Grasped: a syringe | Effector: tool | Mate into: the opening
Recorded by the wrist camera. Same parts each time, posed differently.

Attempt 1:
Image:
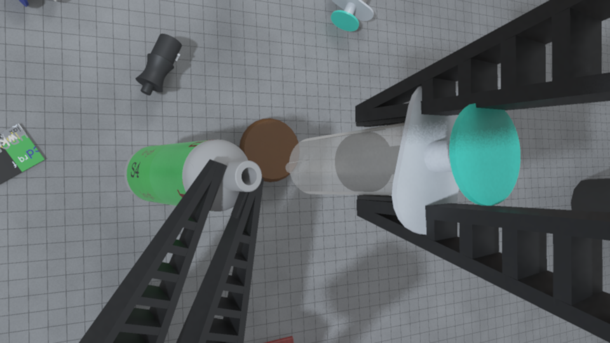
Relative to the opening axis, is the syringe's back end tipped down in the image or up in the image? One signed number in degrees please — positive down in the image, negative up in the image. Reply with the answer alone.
-2
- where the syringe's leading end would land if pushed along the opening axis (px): [259, 167]
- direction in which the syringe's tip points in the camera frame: [-0.55, 0.03, 0.84]
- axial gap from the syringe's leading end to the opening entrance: 20 mm

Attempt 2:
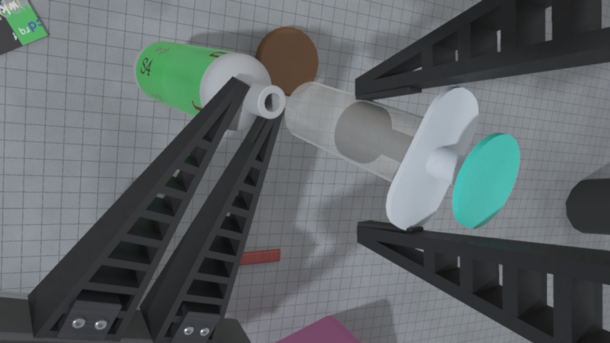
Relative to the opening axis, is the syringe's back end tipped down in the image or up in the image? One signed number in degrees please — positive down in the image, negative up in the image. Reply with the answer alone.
+4
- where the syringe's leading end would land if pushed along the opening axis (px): [273, 97]
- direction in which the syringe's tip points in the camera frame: [-0.60, -0.33, 0.73]
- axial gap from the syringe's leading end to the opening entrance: 6 mm

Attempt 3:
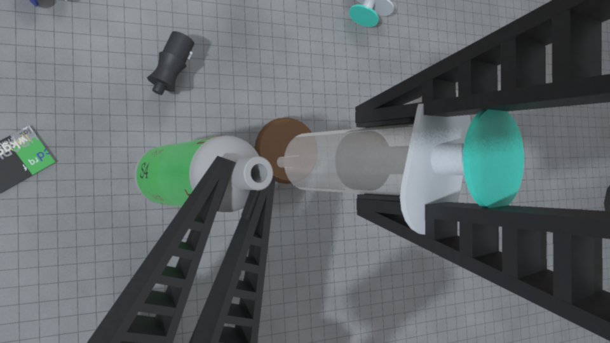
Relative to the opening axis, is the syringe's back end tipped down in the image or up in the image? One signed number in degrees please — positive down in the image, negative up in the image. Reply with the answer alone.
+1
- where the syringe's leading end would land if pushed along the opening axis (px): [271, 162]
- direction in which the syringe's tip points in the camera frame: [-0.62, -0.01, 0.79]
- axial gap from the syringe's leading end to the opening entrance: 6 mm

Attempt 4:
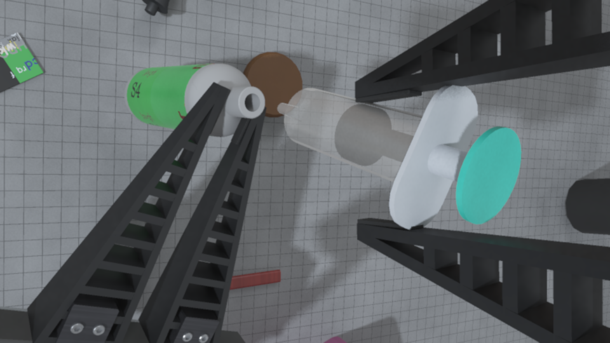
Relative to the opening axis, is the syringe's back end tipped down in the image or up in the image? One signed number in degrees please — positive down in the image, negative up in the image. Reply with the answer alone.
+8
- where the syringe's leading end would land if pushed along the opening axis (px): [251, 105]
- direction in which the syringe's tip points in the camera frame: [-0.61, -0.29, 0.74]
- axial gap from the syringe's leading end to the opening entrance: 20 mm

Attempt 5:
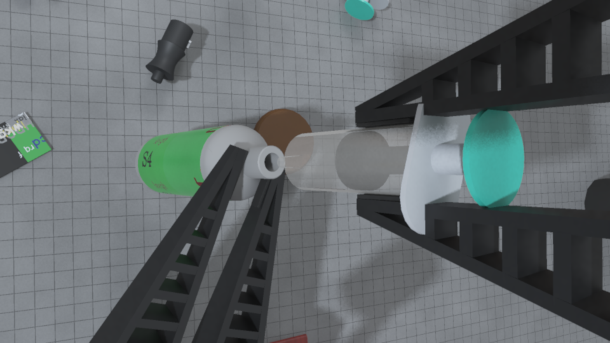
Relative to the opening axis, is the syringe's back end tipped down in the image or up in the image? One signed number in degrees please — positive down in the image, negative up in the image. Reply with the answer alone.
0
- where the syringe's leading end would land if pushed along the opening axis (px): [272, 162]
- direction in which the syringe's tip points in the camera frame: [-0.62, -0.01, 0.79]
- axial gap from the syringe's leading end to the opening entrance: 5 mm

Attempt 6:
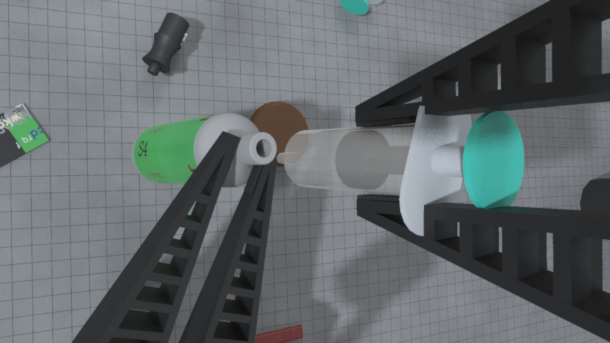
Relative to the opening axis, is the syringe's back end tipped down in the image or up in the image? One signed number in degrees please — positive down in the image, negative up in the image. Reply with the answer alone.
+2
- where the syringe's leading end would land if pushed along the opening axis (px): [264, 158]
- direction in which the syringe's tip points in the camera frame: [-0.62, -0.03, 0.78]
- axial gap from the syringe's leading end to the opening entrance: 11 mm

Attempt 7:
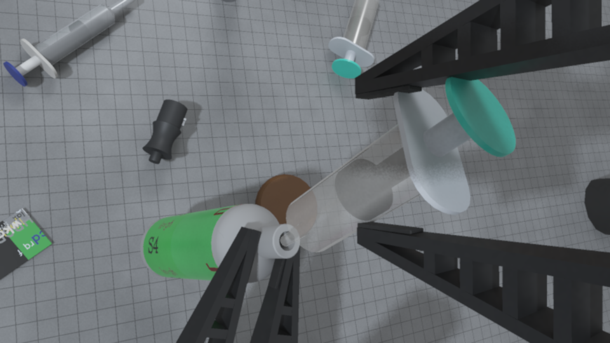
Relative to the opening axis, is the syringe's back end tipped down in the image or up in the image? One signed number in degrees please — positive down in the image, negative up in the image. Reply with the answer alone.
-19
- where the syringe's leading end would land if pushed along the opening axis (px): [280, 241]
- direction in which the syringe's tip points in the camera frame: [-0.59, 0.46, 0.67]
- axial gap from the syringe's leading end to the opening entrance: 2 mm

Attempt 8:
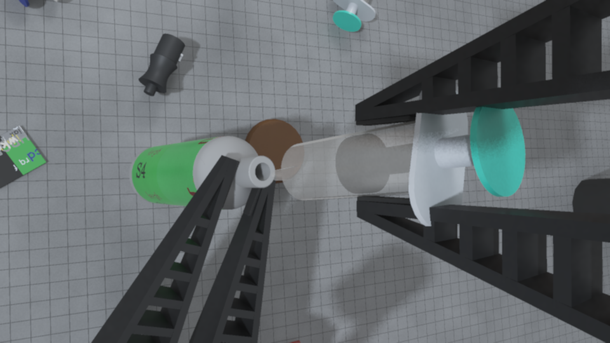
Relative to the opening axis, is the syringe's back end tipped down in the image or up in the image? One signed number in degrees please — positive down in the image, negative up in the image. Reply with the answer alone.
-4
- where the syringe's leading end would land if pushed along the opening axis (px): [255, 175]
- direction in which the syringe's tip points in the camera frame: [-0.66, 0.09, 0.75]
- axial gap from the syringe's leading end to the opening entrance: 13 mm
